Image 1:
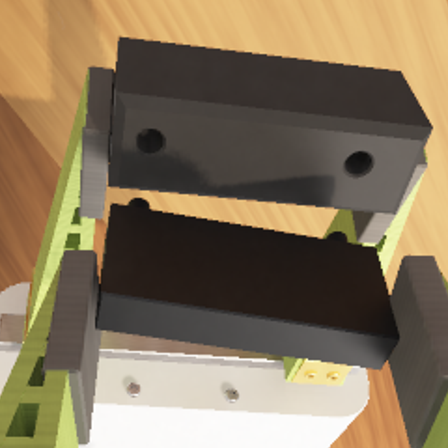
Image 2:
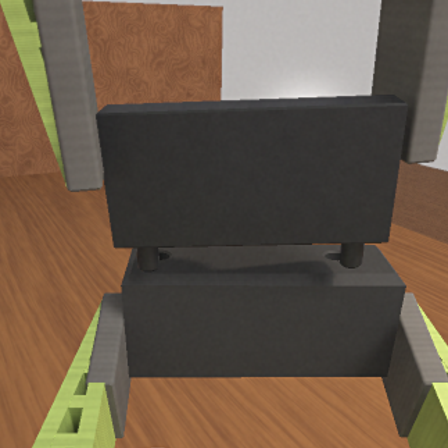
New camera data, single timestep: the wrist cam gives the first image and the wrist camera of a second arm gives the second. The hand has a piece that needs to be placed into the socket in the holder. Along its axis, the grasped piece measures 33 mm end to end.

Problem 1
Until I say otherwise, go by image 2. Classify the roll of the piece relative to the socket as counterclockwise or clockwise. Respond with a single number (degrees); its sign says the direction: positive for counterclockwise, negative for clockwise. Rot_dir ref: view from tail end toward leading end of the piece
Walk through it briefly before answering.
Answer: Across its leading end, its midline runs from (139,268) to (361,264)
Matched to the socket, that would run from (138,271) to (360,261)
So it's rolled about 3° clockwise
Answer: -3
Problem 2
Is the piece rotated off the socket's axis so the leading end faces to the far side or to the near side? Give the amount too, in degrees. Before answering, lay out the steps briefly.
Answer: If it were straight, the piece would be seen about 67° from end-on
It's seen about 65° from end-on
Its tail end leans 67 - 65 = 2° to the near side, so its leading end points to the far side
Answer: far side, 2°
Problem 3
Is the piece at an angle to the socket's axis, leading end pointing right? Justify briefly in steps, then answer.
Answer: Leading end at (248,266)
30 mm back along its center line: (248,123)
If it were straight, that would be at (255,122)
The difference has a component of 7.1 px left
At about 5.23 px/mm, that's 7.1 / 5.23 = 1.4 mm
Its tail end leans asin(1.4 / 30) = 3° that way, so its leading end points right
Answer: yes
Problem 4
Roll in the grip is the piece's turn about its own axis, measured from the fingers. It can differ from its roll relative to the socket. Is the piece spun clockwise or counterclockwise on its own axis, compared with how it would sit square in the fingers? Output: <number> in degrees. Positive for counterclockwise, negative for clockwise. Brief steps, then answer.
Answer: Across its leading end, its midline runs from (139,268) to (361,264)
Square in the fingers, that would run from (137,277) to (355,255)
So it's rolled about 11° clockwise
Answer: -11
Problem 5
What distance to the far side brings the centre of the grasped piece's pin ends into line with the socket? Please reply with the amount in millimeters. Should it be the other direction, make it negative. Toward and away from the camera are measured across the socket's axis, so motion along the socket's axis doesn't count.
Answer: 15.1
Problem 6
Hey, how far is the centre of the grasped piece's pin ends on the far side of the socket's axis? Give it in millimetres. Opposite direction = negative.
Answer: -15.1
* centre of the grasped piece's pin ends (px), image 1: (239,221)
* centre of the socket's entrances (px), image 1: (256,153)
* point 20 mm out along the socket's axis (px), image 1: (268,211)
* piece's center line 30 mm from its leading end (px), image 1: (247,321)
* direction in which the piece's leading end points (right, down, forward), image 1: [0.01, -0.72, 0.70]
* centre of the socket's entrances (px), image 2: (247,255)
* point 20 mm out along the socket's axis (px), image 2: (251,173)
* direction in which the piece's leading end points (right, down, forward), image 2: [0.04, 0.84, 0.54]
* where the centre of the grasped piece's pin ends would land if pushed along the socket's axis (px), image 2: (248,281)
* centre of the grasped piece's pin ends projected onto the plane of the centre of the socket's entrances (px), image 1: (237,212)
